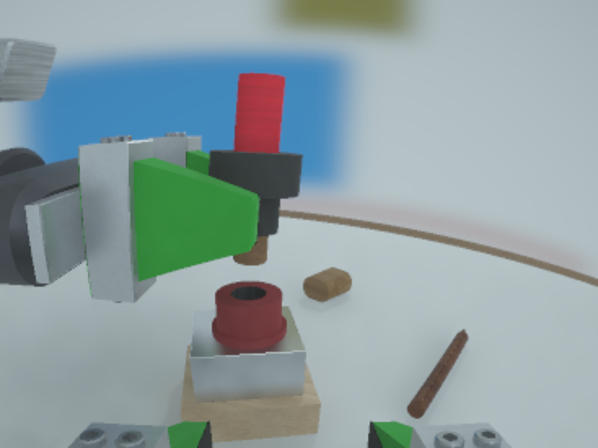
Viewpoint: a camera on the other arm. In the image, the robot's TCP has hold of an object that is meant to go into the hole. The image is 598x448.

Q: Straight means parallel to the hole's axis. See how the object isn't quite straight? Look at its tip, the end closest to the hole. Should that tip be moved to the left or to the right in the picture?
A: Right
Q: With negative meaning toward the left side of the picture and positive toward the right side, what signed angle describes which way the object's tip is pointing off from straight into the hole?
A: -3°
